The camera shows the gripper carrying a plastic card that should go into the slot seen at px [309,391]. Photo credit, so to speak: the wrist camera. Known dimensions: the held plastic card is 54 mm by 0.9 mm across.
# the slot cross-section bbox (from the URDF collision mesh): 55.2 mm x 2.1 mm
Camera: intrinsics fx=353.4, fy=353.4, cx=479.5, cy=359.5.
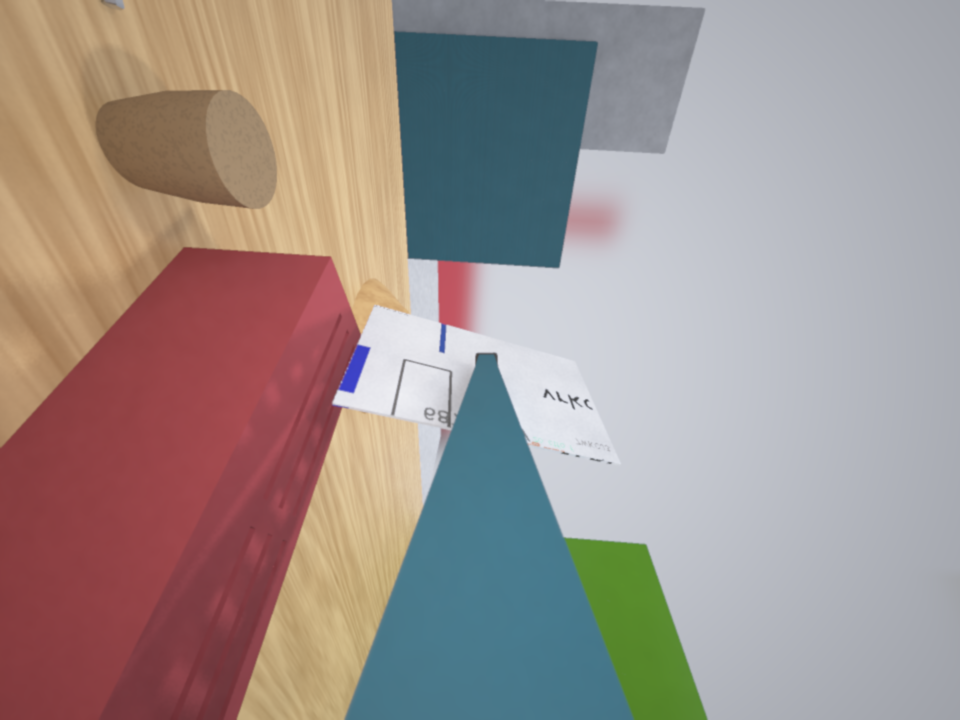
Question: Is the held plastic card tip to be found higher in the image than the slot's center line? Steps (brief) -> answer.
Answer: Tip at (357, 345), slot at (309, 391)
Gap along the axis ≈ 5.1 mm
Pushed straight in, it lands at (341, 343)
Its miss has a component of 48.9 px up in the image
Scale that way ≈ 3.46 px/mm
Offset = 48.9 / 3.46 = 14.1 mm
Answer: yes
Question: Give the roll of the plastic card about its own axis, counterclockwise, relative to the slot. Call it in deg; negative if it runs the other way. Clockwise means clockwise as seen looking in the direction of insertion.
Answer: -19
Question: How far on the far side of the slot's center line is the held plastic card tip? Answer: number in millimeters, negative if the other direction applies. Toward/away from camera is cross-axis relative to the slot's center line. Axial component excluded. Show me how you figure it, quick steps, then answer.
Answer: Tip at (357, 345), slot at (309, 391)
Gap along the axis ≈ 5.1 mm
Pushed straight in, it lands at (341, 343)
Its miss has a component of 26.8 px away from the camera
Scale that way ≈ 1.57 px/mm
Offset = 26.8 / 1.57 = 17.1 mm
Answer: 17.1
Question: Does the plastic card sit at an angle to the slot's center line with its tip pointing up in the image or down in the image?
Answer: up
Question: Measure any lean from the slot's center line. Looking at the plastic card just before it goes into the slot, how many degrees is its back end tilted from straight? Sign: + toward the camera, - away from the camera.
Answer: -15°
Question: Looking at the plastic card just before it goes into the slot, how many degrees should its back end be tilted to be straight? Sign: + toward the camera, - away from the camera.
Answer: +15°
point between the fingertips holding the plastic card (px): (486, 371)
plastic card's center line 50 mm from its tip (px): (504, 382)
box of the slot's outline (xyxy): [263, 313, 341, 499]
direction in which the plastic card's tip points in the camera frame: [-0.94, -0.25, -0.23]
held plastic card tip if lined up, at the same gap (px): (328, 392)
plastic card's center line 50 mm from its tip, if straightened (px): (516, 356)
